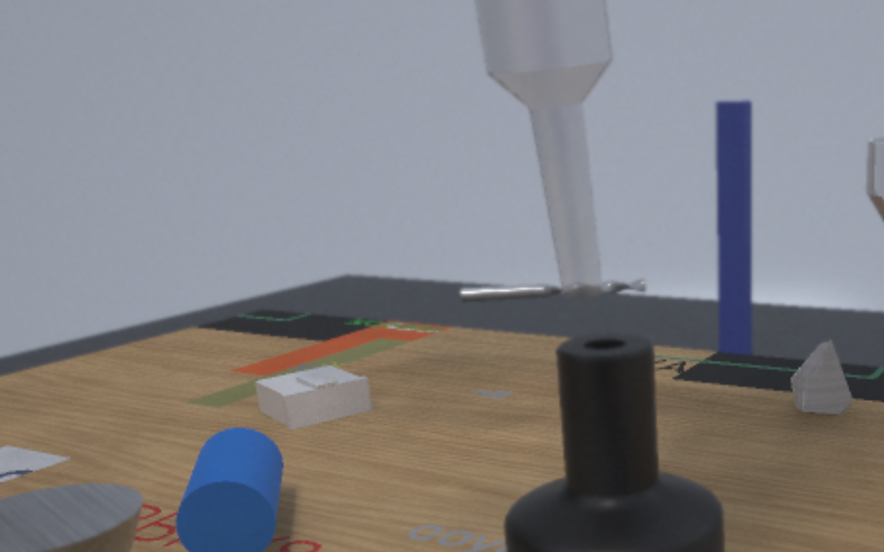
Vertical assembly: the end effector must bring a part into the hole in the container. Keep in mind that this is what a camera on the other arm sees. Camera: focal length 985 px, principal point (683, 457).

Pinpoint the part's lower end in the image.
(583, 292)
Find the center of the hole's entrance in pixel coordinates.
(604, 344)
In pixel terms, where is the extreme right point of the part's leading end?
(602, 289)
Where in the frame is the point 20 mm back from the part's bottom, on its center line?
(548, 52)
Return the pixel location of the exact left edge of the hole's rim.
(583, 345)
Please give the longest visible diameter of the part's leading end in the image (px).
40 px
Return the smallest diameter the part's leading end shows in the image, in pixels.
10 px
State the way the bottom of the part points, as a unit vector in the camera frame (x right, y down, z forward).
[0.10, 0.91, 0.41]
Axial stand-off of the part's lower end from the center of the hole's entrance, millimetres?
11 mm
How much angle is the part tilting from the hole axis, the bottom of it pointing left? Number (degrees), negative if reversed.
-5
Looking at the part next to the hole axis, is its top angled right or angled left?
Left
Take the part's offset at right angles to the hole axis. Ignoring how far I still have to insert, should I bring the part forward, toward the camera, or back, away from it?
I should bring it back.
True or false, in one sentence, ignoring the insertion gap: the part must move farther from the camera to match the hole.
True, it must move farther from the camera.
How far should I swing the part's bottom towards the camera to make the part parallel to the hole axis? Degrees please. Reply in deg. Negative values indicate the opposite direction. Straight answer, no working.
3
